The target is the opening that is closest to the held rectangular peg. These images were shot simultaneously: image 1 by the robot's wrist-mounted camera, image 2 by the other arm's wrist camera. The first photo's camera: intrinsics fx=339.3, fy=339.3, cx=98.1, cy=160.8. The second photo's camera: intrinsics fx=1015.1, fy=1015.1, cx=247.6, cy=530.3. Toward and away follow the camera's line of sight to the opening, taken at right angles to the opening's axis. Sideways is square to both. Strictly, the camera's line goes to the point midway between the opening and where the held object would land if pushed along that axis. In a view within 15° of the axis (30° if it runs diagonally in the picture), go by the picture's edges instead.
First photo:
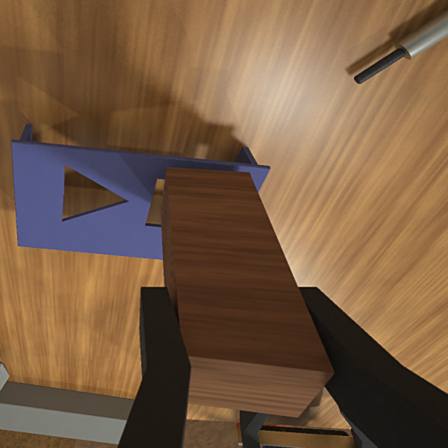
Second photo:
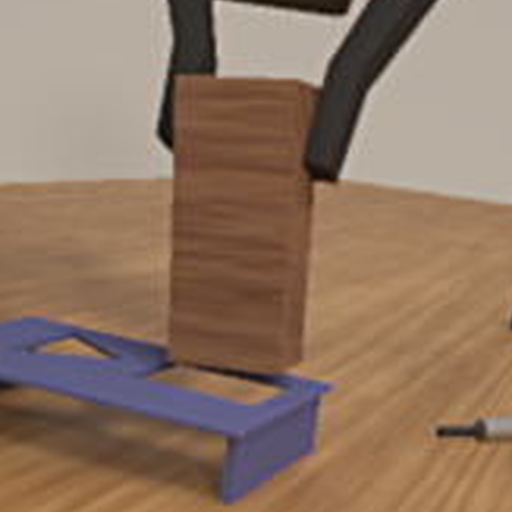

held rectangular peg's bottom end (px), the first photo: (202, 193)
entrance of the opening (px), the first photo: (191, 207)
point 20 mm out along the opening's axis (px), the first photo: (199, 239)
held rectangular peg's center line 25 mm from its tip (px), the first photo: (210, 233)
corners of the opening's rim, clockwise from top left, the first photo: (157, 178), (243, 187), (221, 233), (144, 225)
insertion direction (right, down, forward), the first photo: [0.04, -0.59, 0.81]
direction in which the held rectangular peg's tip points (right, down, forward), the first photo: [0.12, -0.56, 0.82]
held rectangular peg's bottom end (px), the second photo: (236, 362)
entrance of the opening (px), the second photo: (213, 380)
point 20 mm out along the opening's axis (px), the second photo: (220, 314)
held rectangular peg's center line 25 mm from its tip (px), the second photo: (240, 280)
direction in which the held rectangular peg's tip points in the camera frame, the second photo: [-0.05, 0.94, 0.33]
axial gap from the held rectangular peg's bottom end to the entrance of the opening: 4 mm
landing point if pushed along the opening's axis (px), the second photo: (234, 374)
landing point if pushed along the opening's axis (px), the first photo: (200, 187)

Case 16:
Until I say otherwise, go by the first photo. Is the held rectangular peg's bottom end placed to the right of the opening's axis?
yes

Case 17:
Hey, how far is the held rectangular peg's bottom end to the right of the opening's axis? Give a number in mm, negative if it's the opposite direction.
7

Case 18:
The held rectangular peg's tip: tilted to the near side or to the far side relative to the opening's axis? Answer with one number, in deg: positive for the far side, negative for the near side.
3

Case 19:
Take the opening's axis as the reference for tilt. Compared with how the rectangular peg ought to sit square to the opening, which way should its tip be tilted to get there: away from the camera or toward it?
Toward it

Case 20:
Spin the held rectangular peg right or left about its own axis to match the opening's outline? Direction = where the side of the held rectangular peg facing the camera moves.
right

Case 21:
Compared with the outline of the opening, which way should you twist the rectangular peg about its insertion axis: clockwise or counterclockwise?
Twist it clockwise.

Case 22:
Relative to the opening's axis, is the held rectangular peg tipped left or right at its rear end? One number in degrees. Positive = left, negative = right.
4

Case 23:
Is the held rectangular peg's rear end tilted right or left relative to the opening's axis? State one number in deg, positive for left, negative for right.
4

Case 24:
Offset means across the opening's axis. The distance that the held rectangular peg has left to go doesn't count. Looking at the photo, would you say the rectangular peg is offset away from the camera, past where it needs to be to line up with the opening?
No
